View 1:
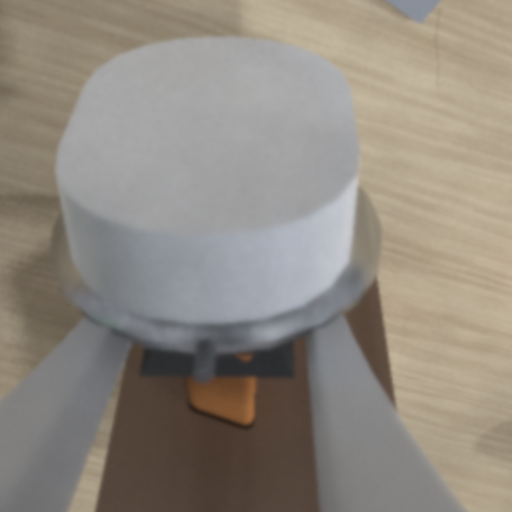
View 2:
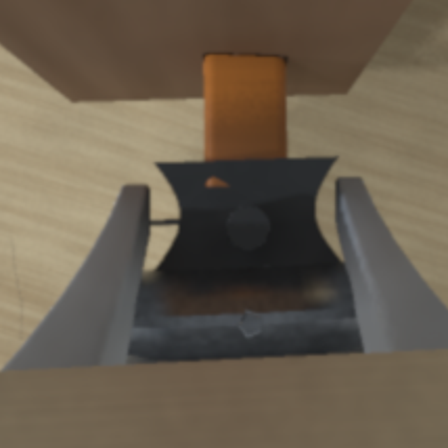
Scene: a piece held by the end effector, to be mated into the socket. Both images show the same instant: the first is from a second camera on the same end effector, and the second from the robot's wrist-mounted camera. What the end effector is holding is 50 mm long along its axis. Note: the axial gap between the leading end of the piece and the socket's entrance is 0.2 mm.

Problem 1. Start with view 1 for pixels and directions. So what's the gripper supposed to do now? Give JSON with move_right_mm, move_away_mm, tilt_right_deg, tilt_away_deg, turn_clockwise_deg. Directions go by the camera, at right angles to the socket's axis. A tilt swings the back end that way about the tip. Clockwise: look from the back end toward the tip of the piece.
{"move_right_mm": -0.2, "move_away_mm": 0.0, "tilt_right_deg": 0, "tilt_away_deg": 0, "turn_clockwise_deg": 0}
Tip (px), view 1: [223, 375]
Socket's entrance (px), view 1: [222, 376]
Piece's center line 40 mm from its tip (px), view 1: [215, 179]
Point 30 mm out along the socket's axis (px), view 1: [217, 237]
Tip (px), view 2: [244, 66]
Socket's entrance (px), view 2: [246, 64]
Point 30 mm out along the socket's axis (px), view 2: [250, 294]
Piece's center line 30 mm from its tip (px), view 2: [249, 295]
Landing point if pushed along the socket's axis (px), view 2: [244, 65]
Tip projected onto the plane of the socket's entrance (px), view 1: [223, 376]
